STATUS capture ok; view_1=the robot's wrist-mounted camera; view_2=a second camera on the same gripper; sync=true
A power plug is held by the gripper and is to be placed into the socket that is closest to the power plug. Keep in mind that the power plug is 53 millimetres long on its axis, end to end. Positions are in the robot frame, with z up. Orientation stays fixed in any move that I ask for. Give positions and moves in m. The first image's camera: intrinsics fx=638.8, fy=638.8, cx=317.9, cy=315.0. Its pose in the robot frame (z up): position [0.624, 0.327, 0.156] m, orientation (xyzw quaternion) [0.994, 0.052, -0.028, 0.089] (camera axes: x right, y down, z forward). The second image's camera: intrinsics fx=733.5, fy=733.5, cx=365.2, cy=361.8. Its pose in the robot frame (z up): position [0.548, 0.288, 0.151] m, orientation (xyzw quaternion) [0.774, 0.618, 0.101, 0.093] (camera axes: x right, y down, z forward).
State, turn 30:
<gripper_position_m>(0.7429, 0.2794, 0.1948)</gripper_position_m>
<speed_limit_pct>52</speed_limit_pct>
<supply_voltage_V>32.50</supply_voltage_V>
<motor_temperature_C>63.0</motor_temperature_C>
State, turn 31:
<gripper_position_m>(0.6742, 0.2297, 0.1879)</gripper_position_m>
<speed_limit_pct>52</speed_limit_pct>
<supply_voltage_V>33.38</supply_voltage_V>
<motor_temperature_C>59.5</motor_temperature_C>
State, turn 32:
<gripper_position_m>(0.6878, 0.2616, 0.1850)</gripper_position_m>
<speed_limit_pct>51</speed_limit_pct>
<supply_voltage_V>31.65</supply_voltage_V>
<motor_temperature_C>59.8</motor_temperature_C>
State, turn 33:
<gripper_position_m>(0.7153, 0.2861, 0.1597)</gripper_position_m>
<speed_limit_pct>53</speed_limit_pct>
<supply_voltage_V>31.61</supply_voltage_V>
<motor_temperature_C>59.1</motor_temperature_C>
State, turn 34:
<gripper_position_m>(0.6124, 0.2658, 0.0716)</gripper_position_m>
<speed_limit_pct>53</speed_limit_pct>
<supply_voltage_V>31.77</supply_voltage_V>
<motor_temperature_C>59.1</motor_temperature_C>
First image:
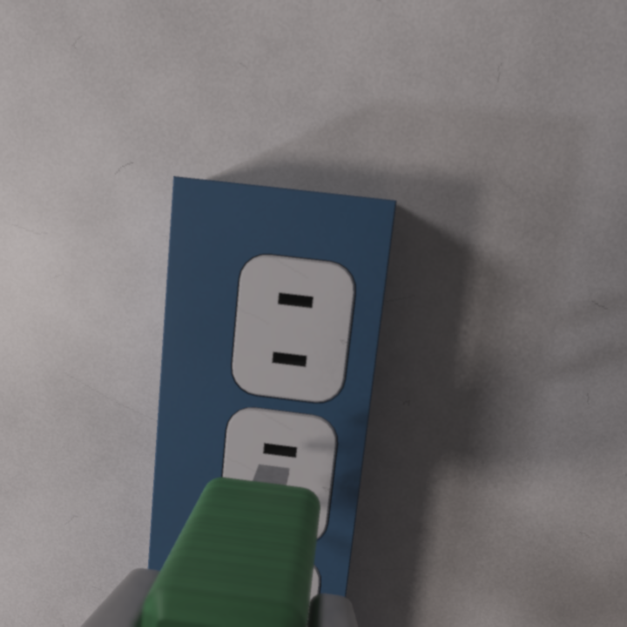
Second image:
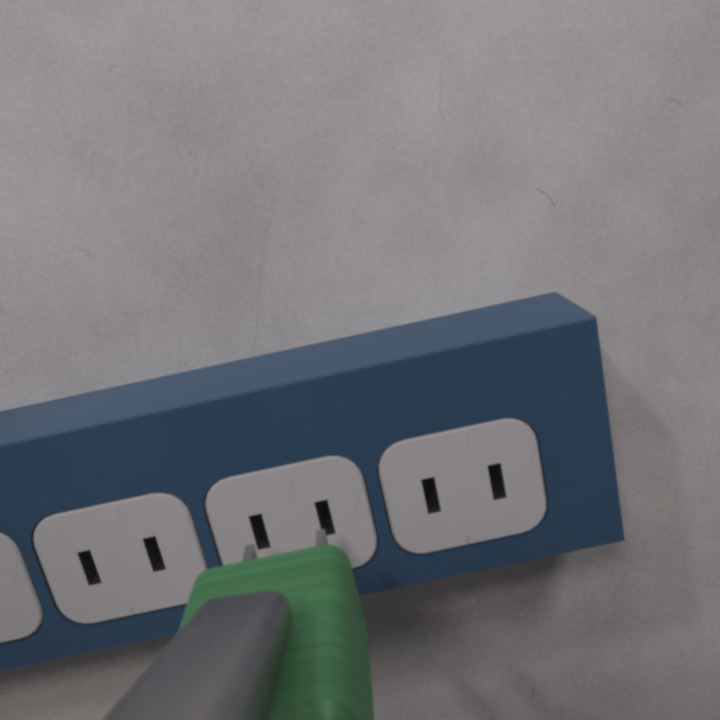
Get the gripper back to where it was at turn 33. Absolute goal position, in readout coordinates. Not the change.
(0.7153, 0.2861, 0.1597)
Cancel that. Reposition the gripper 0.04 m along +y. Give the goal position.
(0.6124, 0.3058, 0.0716)
